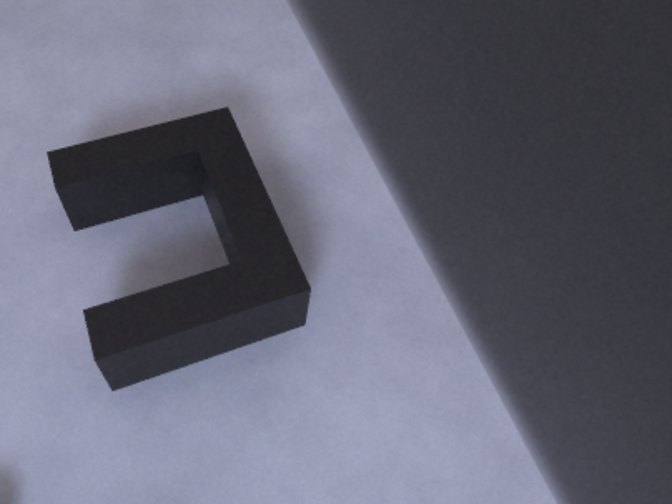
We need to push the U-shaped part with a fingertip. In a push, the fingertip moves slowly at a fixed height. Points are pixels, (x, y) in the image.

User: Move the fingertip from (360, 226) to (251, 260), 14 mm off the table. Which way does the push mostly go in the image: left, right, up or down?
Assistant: left

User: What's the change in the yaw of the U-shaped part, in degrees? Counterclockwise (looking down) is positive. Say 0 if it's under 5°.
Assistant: -9
